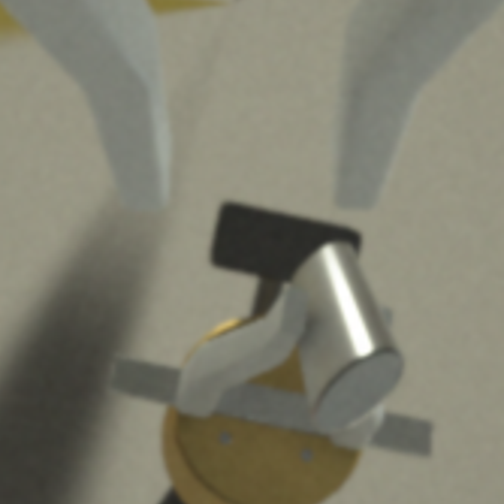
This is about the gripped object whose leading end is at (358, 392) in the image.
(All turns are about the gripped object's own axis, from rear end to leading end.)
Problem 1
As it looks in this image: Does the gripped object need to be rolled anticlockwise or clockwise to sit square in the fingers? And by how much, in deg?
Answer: Anticlockwise, 31.5°

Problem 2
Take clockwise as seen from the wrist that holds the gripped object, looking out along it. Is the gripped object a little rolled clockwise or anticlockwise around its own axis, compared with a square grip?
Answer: Anticlockwise

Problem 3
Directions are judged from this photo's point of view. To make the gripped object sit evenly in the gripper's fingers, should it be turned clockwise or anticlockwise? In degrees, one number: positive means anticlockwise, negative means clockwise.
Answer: 31.5

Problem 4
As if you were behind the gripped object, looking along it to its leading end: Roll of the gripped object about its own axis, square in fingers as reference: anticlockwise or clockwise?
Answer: Anticlockwise

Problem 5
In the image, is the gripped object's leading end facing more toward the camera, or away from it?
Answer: Toward
